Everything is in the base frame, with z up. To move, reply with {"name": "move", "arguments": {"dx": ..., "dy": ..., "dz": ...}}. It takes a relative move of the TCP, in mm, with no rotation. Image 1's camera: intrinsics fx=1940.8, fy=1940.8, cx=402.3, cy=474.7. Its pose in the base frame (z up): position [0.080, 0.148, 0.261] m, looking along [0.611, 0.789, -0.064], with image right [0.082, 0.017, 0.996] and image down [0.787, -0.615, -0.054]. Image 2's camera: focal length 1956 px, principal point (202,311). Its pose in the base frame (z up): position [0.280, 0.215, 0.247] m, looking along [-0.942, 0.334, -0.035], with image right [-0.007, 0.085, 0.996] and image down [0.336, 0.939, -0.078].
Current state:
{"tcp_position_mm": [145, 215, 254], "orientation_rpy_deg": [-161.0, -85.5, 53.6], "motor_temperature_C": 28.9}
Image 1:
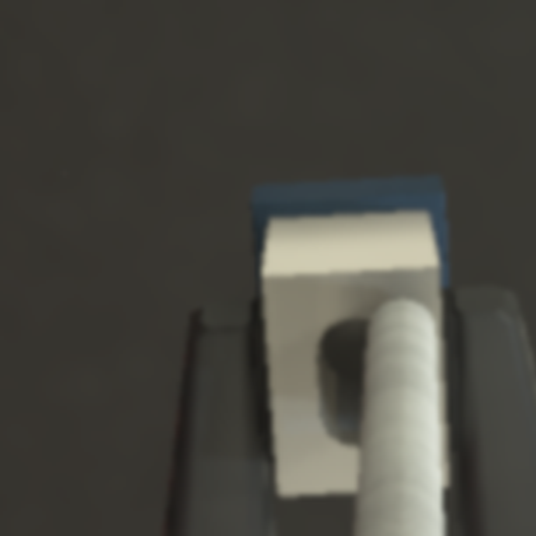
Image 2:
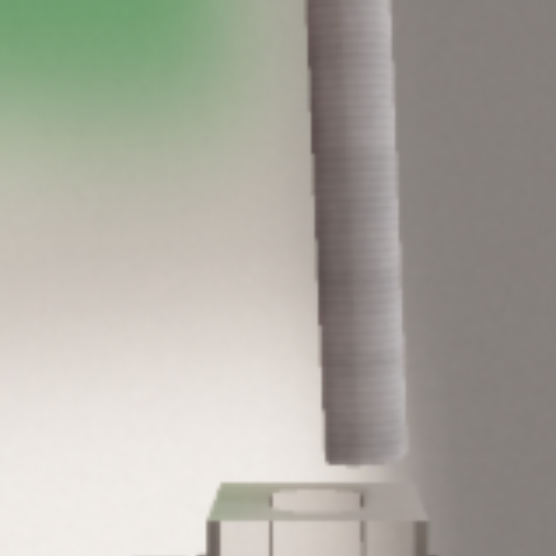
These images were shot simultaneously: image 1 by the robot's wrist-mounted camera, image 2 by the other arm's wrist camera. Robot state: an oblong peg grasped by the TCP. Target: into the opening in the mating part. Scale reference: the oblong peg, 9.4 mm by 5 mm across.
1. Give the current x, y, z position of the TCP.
[145, 215, 254]
